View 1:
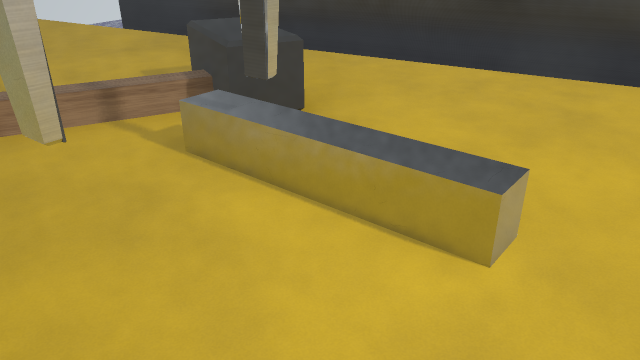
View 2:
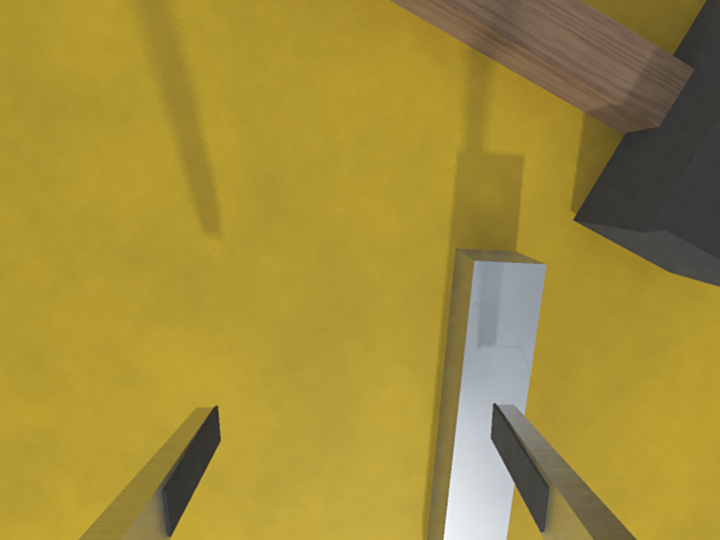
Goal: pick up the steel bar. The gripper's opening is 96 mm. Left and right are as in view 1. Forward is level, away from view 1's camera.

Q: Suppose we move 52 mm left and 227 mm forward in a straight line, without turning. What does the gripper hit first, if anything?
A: The mallet
